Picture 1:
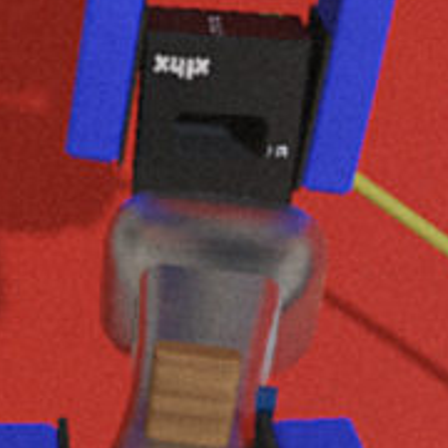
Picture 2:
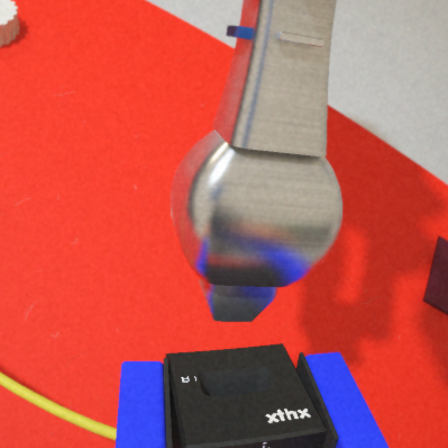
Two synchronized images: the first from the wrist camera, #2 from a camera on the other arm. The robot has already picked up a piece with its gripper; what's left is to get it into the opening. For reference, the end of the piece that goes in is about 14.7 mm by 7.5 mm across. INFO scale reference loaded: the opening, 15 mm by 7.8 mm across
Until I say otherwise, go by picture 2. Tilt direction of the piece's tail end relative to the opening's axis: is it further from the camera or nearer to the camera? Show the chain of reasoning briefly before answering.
If it were straight, the piece would be seen about 57° from end-on
It's seen about 59° from end-on
Its tail end leans 59 - 57 = 2° further from the camera, so its leading end points nearer to the camera
=> further
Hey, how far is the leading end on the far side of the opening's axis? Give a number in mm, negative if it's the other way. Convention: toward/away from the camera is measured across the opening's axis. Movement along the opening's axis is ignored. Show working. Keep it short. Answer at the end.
Picture 2: leading end at (231, 315), opening at (237, 381)
Picture 1: leading end at (223, 207), opening at (220, 136)
Let g be the gap along the axis, d the offset away from picture 2's camera, and s the offset to the right in picture 2
s ≈ -2.5 mm
In picture 2 it looks 12.9 mm out along the axis: 0.76 g + 0.65 d + 0.01 s = 12.9
In picture 1 it looks -1.2 mm across the axis (right is positive): -0.51 d - 0.86 s = -1.2
Solving: g = 11.4 mm, d = 6.6 mm
=> 6.6
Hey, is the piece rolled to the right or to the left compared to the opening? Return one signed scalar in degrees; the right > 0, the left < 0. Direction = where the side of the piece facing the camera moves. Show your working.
Across its leading end, its midline runs from (211, 315) to (251, 316)
Matched to the opening, that would run from (211, 315) to (251, 316)
So it's rolled about 0°
=> 0
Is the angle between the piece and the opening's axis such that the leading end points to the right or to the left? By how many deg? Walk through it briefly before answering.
Leading end at (231, 315)
50 mm back along its center line: (280, 59)
If it were straight, that would be at (247, 56)
The difference has a component of 32.9 px to the right
At about 5.88 px/mm, that's 32.9 / 5.88 = 5.6 mm
Its tail end leans asin(5.6 / 50) = 6° that way, so its leading end points to the left
=> 6 degrees left
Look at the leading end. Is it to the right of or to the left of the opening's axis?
left
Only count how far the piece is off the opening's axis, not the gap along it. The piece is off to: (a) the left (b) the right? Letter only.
a
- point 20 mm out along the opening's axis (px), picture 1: (228, 189)
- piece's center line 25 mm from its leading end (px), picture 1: (211, 287)
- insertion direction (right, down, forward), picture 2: [0.00, 0.96, 0.29]
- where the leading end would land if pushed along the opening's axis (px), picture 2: (227, 360)
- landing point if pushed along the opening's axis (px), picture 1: (219, 177)
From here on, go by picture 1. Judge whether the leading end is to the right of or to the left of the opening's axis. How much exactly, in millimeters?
1.2 mm left
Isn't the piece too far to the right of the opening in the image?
No
